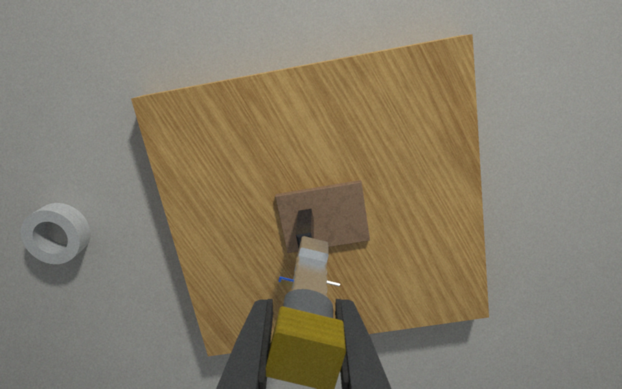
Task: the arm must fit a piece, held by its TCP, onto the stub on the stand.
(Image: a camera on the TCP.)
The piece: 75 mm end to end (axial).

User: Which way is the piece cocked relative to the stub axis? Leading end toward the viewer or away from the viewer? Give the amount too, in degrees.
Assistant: 4° away
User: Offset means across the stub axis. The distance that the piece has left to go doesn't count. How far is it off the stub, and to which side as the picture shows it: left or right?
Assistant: 3 mm to the right
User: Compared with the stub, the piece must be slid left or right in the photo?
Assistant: Left
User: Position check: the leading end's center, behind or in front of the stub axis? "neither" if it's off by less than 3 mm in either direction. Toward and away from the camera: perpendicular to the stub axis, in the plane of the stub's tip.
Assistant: neither
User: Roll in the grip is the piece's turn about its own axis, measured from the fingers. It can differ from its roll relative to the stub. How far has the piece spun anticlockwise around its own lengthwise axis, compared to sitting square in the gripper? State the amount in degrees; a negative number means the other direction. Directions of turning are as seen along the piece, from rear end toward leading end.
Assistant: -14
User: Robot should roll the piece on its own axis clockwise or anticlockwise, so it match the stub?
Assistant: anticlockwise
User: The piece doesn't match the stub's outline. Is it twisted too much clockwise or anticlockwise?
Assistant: clockwise
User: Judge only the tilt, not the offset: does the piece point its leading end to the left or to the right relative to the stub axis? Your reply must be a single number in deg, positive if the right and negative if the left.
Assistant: 1
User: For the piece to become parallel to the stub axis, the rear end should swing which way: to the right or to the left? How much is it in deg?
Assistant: 1° right
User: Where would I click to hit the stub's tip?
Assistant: [304, 241]
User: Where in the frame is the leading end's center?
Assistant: [312, 251]
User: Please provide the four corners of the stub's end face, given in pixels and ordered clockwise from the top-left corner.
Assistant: [298, 237], [309, 235], [311, 245], [300, 247]
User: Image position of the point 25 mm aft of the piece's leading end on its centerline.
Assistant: [310, 276]
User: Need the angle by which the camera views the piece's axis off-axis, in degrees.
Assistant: 21
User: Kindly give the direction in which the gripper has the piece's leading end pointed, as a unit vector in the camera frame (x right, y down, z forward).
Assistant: [0.04, -0.25, 0.97]
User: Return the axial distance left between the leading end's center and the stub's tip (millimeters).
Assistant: 11
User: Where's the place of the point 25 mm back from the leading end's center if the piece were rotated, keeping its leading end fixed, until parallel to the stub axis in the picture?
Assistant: [311, 281]
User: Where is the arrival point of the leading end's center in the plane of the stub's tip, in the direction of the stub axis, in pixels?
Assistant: [312, 240]
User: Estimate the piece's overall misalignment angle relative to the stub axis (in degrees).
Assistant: 4
